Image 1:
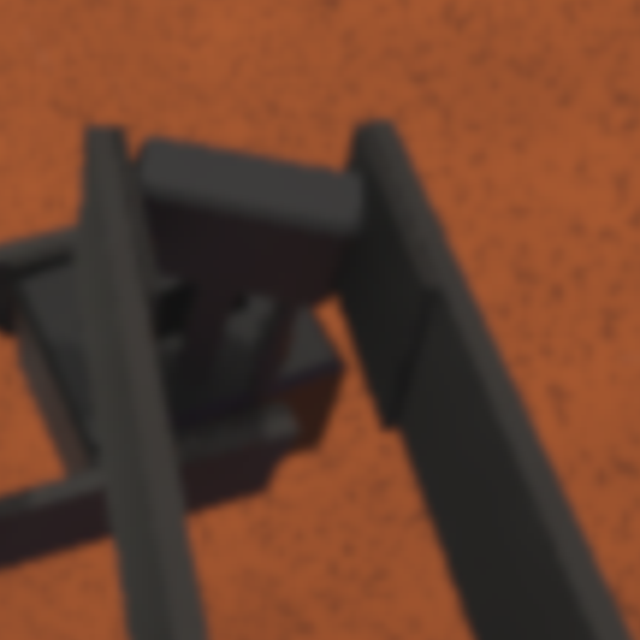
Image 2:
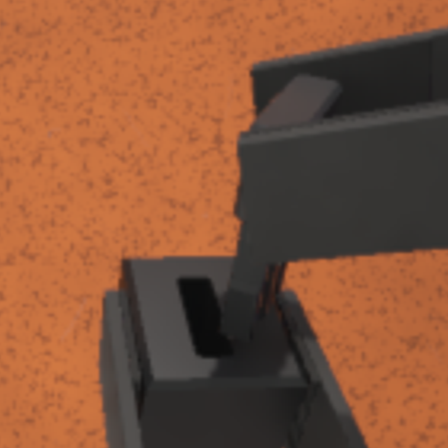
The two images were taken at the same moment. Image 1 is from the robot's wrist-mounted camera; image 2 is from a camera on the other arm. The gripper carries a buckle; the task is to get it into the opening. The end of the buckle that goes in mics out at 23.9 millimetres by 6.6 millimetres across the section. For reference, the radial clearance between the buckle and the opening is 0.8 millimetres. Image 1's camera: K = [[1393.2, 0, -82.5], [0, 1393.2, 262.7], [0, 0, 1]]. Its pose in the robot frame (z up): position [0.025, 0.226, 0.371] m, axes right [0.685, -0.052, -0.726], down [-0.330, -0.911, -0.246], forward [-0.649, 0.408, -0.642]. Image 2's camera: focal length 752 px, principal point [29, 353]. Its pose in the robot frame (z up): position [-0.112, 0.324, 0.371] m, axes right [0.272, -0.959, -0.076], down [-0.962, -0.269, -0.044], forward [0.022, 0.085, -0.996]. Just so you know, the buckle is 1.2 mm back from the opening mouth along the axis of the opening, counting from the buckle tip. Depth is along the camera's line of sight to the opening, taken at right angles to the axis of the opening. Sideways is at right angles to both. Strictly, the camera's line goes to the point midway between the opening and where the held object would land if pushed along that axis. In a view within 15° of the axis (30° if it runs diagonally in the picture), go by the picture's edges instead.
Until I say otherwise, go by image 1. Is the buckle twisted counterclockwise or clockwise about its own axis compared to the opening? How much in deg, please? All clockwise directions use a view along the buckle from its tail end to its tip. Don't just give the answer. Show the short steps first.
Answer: Across its tip, its midline runs from [120, 349] to [265, 381]
Matched to the opening, that would run from [125, 386] to [258, 344]
So it's rolled about 33° clockwise
So: Clockwise, 33 deg
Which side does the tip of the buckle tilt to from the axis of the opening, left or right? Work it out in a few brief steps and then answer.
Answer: Tip at [192, 365]
30 mm back along its center line: [227, 253]
If it were straight, that would be at [206, 262]
The difference has a component of 20.2 px right
At about 7.89 px/mm, that's 20.2 / 7.89 = 2.6 mm
Its tail end leans asin(2.6 / 30) = 5° that way, so its tip points left
So: Left
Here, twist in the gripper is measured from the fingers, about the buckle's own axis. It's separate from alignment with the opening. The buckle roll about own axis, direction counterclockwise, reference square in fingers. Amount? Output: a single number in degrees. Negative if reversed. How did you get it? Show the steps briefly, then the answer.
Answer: Across its tip, its midline runs from [120, 349] to [265, 381]
Square in the fingers, that would run from [119, 366] to [265, 364]
So it's rolled about 15° clockwise
So: -15
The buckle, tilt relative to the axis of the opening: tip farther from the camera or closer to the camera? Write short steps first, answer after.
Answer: If it were straight, the buckle would be seen about 27° from end-on
It's seen about 31° from end-on
Its tail end leans 31 - 27 = 4° farther from the camera, so its tip points closer to the camera
So: Closer
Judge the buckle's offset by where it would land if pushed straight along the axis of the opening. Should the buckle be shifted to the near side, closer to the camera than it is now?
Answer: No
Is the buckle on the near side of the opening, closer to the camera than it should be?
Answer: Yes
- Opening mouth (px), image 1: [165, 313]
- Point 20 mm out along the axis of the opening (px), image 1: [171, 245]
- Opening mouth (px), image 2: [203, 314]
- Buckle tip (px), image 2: [251, 310]
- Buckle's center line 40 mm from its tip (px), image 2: [291, 134]
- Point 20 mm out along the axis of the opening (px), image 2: [220, 241]
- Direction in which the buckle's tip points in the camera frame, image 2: [0.01, 0.76, 0.65]
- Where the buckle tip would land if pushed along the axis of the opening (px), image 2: [249, 314]
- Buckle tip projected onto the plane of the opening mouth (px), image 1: [192, 369]
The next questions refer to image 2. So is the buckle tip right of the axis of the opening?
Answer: Yes
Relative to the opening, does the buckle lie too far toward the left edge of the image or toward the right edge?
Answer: It lies too far toward the right edge.
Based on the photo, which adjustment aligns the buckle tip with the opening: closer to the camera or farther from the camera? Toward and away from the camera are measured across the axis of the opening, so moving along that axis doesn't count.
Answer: Closer
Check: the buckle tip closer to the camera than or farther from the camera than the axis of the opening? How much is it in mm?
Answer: Farther, 3.6 mm
